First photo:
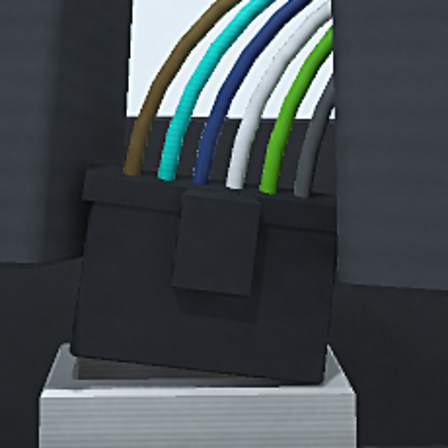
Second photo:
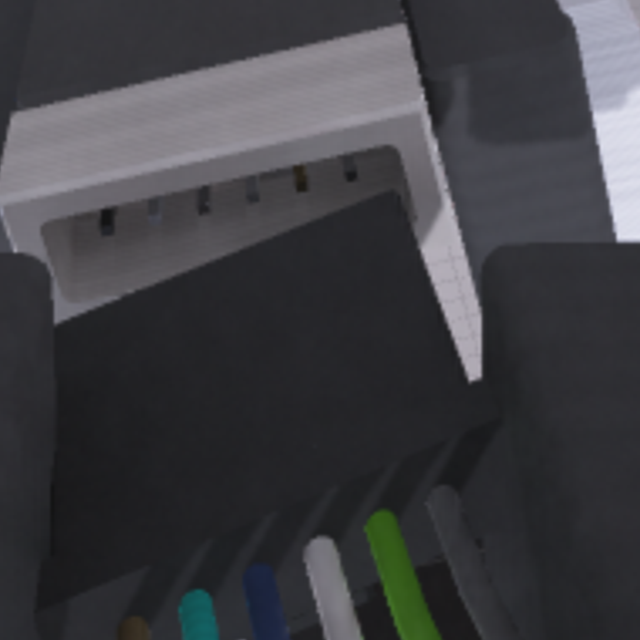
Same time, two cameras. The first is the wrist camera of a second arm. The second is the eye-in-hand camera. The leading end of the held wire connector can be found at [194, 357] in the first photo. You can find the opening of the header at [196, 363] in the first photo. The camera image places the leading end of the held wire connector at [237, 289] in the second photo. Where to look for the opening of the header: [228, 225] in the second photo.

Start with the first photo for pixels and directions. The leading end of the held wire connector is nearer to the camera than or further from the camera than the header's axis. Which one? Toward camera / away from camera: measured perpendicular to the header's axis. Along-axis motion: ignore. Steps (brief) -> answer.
The first photo: leading end at [194, 357], header at [196, 363]
The second photo: leading end at [237, 289], header at [228, 225]
Let g be the gap along the axis, d the offset away from the first photo's camera, and s the offset to the right in the first photo
s ≈ -0.1 mm
In the first photo it looks 0.4 mm out along the axis: 0.92 g + 0.38 d = 0.4
In the second photo it looks 3.1 mm out along the axis: 0.71 g - 0.69 d - 0.14 s = 3.1
Solving: g = 1.6 mm, d = -2.8 mm
Answer: nearer

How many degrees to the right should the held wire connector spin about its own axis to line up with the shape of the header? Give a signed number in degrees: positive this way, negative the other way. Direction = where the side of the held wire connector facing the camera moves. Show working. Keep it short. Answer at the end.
Across its leading end, its midline runs from [71, 343] to [316, 371]
Matched to the header, that would run from [71, 340] to [317, 374]
So it's rolled about 3° to the right
Answer: -3

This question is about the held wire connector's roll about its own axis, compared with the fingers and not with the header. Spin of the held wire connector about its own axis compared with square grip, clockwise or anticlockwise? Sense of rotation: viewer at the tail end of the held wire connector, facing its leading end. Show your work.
Across its leading end, its midline runs from [71, 343] to [316, 371]
Square in the fingers, that would run from [79, 329] to [320, 388]
So it's rolled about 17° anticlockwise
Answer: anticlockwise

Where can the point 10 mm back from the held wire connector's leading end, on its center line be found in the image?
[210, 236]

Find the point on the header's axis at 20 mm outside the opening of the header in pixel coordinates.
[194, 133]

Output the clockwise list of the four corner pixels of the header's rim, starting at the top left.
[79, 350], [310, 348], [324, 377], [69, 380]

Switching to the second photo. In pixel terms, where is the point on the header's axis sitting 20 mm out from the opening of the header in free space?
[236, 634]

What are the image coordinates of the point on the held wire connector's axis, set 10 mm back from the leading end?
[270, 466]

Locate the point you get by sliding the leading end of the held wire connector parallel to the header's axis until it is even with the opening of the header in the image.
[237, 264]

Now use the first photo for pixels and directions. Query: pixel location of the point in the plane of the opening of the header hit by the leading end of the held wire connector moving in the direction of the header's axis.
[194, 377]
